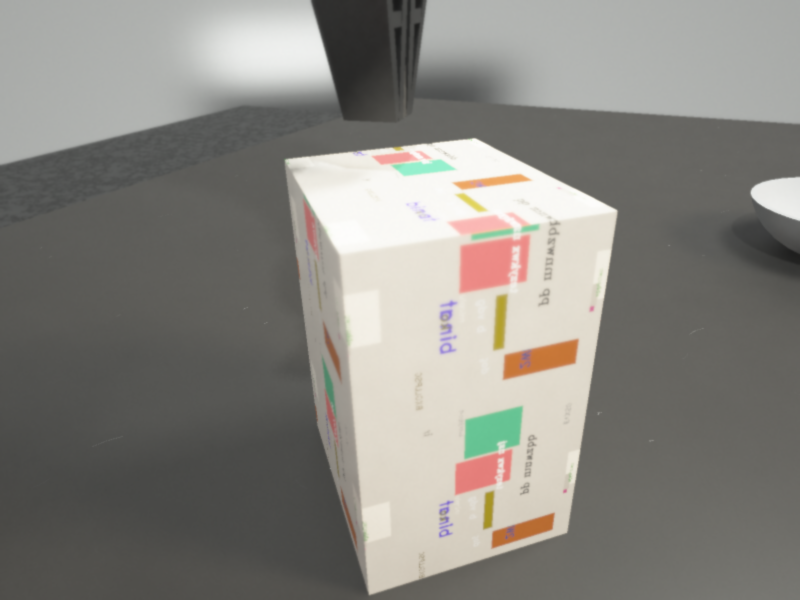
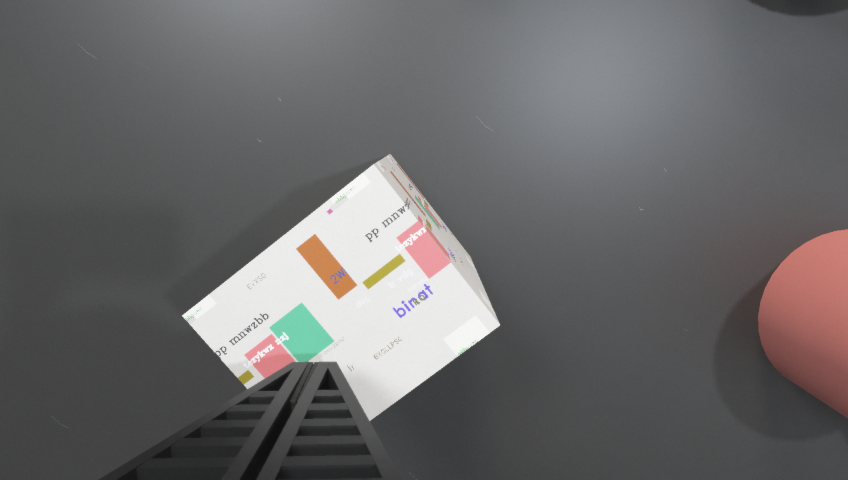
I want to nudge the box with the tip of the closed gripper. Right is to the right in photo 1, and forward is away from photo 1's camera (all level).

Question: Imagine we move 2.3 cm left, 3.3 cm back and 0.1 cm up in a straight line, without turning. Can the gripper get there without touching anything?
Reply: Yes.
